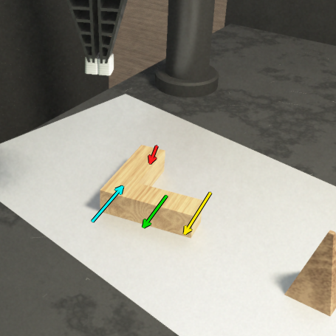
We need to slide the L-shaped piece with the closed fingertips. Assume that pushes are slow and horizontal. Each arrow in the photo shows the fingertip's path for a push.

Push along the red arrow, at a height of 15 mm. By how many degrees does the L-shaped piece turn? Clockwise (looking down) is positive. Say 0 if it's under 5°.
0
